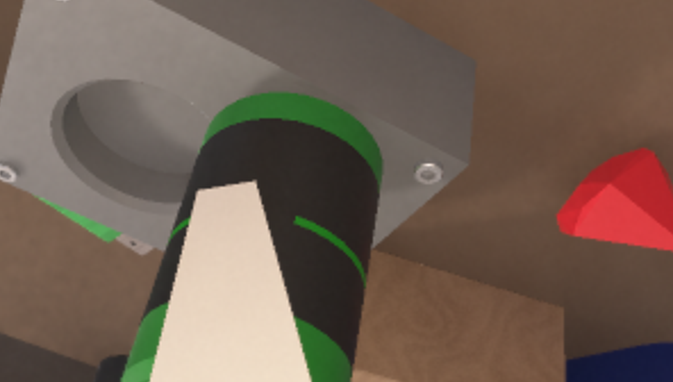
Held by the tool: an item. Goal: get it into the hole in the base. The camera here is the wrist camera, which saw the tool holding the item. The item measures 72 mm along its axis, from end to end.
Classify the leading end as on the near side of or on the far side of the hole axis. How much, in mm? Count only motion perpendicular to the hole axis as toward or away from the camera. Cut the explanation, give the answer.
Near side, 17 mm
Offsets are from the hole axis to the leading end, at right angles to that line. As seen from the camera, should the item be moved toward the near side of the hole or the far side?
far
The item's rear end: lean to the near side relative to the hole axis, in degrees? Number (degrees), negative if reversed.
0
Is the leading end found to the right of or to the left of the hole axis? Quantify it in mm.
Right, 30 mm
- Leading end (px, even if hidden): [293, 155]
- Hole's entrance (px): [142, 153]
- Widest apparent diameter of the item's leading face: 160 px
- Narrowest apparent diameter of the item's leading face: 111 px
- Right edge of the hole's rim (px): [223, 180]
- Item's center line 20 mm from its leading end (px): [274, 231]
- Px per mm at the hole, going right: 4.6
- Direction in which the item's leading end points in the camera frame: [0.22, -0.80, 0.55]
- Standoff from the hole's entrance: 2 mm
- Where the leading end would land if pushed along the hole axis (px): [295, 147]
